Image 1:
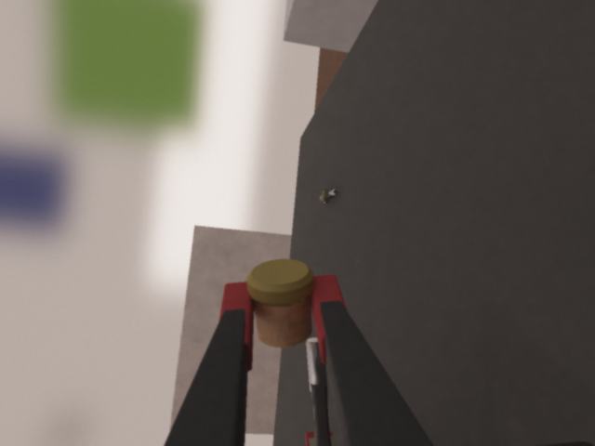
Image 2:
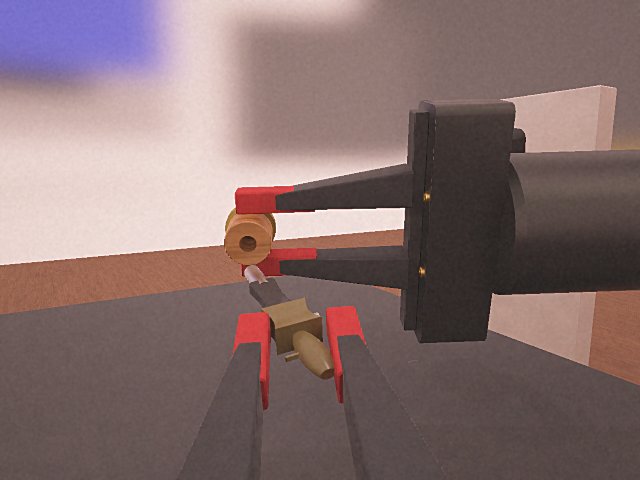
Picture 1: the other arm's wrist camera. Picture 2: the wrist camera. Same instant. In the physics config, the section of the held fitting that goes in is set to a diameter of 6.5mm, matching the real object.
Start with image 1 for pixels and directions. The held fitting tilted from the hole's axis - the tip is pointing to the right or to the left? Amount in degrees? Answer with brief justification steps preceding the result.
Tip at (315, 339)
30 mm back along its center line: (321, 422)
If it were straight, that would be at (318, 405)
The difference has a component of 1.3 px to the right
At about 2.68 px/mm, that's 1.3 / 2.68 = 0.5 mm
Its tail end leans asin(0.5 / 30) = 1° that way, so its tip points to the left
Answer: Left, 1 degree
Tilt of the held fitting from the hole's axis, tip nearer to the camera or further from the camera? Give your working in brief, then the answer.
Tip at (315, 339)
30 mm back along its center line: (321, 422)
If it were straight, that would be at (318, 405)
The difference has a component of 21.4 px nearer to the camera
At about 2.06 px/mm, that's 21.4 / 2.06 = 10.4 mm
Its tail end leans asin(10.4 / 30) = 20° that way, so its tip points further from the camera
Answer: Further
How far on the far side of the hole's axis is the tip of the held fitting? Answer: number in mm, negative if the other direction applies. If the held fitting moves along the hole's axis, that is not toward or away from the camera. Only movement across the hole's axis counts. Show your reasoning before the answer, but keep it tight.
Image 1: tip at (315, 339), hole at (284, 331)
Image 2: tip at (251, 271), hole at (247, 244)
Let g be the gap along the axis, d the offset away from image 1's camera, and s the offset to the right in image 1
s ≈ 10.8 mm
In image 1 it looks 3.9 mm out along the axis: 0.83 g - 0.56 d + 0.02 s = 3.9
In image 2 it looks 3.4 mm across the axis (right is positive): -0.96 d + 0.29 s = 3.4
Solving: g = 4.3 mm, d = -0.3 mm
Answer: -0.3
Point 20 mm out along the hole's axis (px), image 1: (287, 376)
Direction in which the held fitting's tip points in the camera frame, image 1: [-0.08, -1.00, 0.01]
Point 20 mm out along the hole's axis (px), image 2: (244, 263)
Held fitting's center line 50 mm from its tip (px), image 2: (296, 330)
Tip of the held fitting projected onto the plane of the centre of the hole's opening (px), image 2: (251, 267)
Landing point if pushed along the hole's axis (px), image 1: (314, 329)
